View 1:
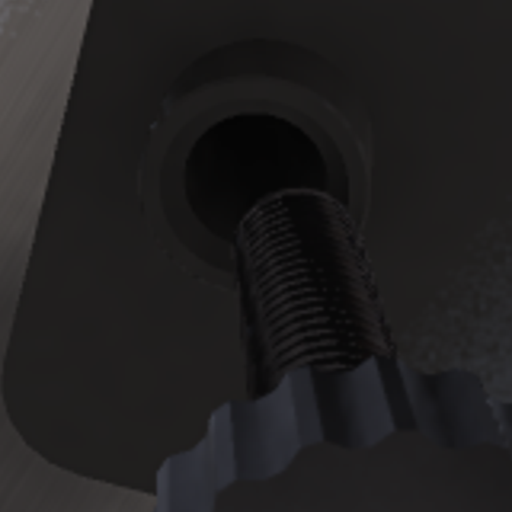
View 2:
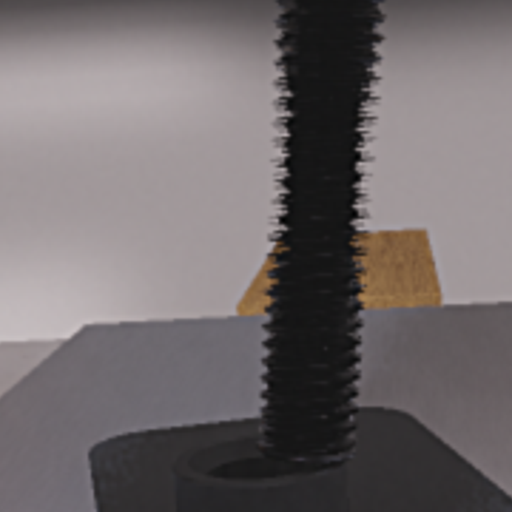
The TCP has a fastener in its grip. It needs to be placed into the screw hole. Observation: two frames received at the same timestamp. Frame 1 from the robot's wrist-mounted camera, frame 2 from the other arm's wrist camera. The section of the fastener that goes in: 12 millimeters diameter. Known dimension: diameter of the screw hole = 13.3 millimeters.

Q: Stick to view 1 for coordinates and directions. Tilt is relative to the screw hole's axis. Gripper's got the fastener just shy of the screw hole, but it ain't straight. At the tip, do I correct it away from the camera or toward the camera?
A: Toward
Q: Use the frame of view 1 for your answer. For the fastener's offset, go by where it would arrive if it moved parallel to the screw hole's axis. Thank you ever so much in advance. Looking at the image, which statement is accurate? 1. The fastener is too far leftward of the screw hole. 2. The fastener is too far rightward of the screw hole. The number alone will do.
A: 2
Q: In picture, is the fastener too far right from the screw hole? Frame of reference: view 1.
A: Yes
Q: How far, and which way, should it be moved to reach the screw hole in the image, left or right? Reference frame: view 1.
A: 4.6 mm left
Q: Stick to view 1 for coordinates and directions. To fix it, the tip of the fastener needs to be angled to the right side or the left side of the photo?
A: It needs to be angled to the right side.
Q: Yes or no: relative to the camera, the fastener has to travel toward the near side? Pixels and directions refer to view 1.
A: Yes
